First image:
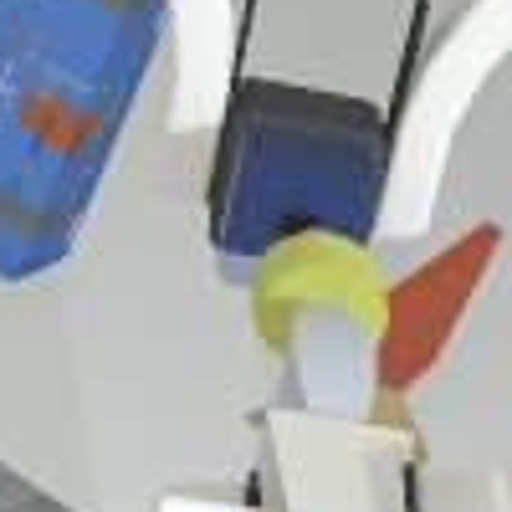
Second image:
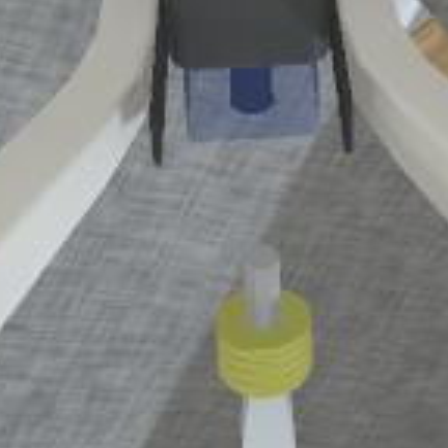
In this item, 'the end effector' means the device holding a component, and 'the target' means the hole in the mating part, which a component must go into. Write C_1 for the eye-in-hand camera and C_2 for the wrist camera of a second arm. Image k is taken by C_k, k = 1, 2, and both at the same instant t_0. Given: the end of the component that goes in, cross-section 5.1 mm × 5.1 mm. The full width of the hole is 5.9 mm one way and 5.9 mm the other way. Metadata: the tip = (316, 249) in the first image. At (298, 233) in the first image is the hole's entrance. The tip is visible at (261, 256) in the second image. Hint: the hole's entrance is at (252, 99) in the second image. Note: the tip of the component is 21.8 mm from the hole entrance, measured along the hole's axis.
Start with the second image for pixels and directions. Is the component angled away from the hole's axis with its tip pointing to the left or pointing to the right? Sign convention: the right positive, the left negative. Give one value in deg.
0
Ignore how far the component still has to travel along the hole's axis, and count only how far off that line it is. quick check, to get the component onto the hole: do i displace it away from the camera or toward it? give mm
away from the camera, 7.8 mm
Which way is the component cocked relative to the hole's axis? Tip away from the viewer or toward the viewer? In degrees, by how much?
Away, 4 degrees
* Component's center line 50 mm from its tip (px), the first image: (331, 444)
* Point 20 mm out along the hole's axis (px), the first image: (299, 301)
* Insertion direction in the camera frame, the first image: [-0.11, -0.42, 0.90]
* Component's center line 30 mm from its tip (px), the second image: (267, 415)
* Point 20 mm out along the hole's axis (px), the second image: (257, 208)
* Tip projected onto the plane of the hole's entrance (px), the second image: (255, 135)
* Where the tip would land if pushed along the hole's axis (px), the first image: (313, 177)
